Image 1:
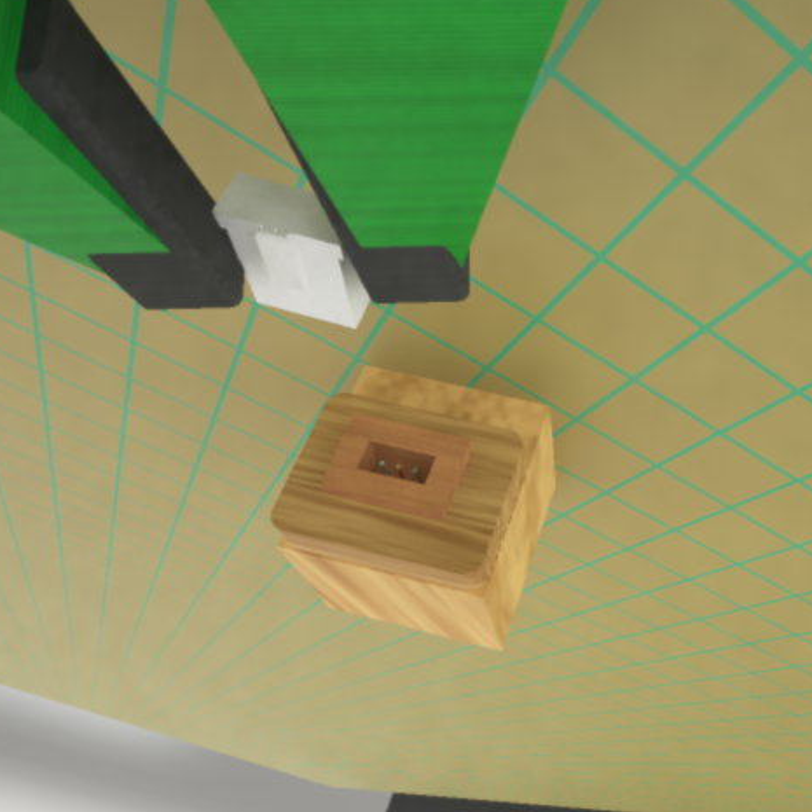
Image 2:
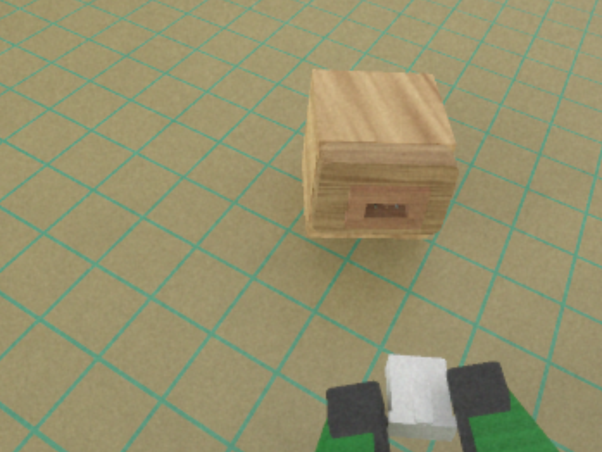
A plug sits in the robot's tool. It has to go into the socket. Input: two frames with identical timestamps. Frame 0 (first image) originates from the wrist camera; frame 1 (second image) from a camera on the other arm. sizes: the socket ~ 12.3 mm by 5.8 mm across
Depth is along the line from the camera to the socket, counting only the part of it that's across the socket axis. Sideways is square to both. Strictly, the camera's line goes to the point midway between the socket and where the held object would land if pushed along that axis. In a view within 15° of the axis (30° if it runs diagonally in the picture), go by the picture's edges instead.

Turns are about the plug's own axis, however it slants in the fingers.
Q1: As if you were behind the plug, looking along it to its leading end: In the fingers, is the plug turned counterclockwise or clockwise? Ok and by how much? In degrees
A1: 16° clockwise
